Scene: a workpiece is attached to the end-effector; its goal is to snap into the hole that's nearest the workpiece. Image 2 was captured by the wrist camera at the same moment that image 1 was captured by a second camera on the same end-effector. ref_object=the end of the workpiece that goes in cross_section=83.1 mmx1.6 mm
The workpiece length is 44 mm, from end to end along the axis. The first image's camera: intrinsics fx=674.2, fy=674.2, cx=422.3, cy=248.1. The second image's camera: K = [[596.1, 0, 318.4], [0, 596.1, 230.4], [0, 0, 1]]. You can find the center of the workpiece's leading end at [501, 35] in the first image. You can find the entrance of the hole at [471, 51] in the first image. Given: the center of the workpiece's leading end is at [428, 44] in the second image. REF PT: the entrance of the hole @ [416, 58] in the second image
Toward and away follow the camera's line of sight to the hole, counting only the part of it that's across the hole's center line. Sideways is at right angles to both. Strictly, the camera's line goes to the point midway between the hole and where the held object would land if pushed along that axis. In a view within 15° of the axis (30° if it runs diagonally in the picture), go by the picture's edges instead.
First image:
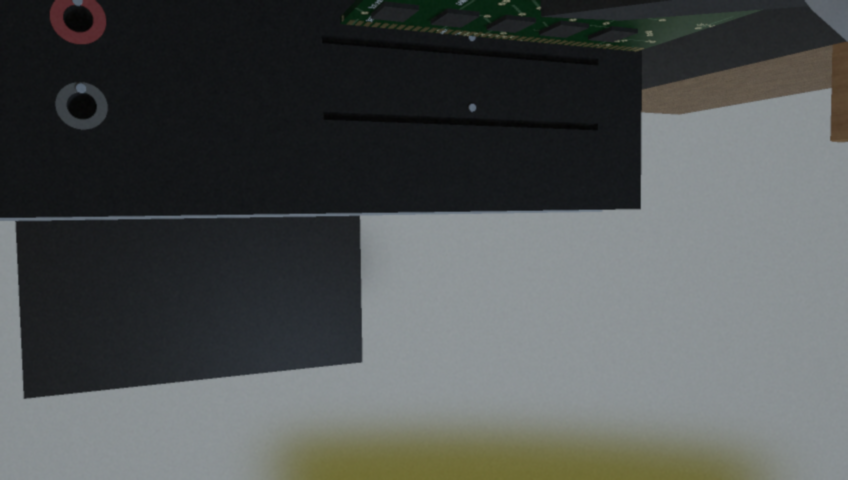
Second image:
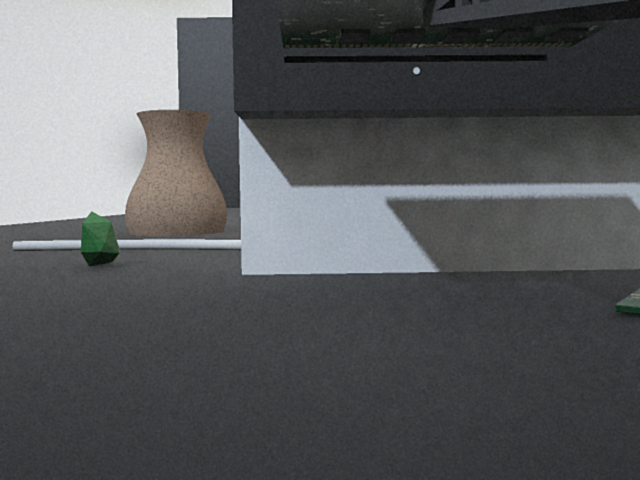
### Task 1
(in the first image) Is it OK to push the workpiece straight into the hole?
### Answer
Yes. It's lined up and straight, so guide it straight in.
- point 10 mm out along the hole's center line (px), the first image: [488, 43]
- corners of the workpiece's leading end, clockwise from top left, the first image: [347, 17], [630, 45], [630, 51], [348, 24]
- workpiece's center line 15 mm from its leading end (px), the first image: [532, 20]
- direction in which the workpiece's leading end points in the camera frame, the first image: [-0.37, -0.05, 0.93]
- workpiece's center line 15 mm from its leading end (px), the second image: [439, 30]
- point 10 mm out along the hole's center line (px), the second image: [422, 51]
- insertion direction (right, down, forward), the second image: [-0.02, -0.06, 1.00]
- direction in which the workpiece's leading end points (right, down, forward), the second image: [-0.02, -0.06, 1.00]
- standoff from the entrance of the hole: 17.6 mm
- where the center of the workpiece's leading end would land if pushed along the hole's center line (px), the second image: [417, 58]
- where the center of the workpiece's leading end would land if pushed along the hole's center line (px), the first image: [470, 51]
